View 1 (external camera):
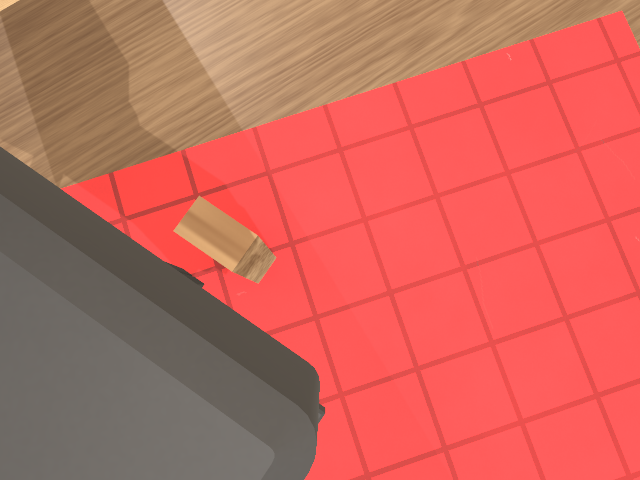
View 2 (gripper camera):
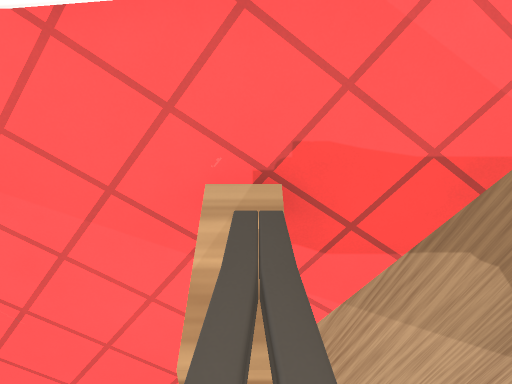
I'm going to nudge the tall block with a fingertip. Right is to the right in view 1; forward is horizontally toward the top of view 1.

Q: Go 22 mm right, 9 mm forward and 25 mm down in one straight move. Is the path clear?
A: No.
